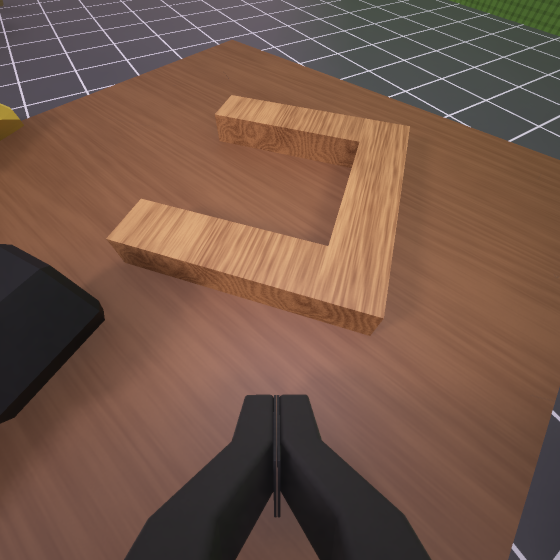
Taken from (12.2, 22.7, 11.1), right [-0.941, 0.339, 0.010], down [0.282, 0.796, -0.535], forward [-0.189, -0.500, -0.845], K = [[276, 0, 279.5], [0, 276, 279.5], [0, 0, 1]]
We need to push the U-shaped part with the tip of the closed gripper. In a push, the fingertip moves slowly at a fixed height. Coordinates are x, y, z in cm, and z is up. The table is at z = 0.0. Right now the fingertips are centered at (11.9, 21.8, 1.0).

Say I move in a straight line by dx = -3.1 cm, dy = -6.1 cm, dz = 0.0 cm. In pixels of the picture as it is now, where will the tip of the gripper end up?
(295, 256)

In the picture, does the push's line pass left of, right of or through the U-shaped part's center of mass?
Through it

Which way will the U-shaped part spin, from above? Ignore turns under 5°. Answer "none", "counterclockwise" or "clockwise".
none

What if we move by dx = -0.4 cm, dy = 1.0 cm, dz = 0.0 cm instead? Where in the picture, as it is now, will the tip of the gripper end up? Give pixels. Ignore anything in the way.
(299, 447)
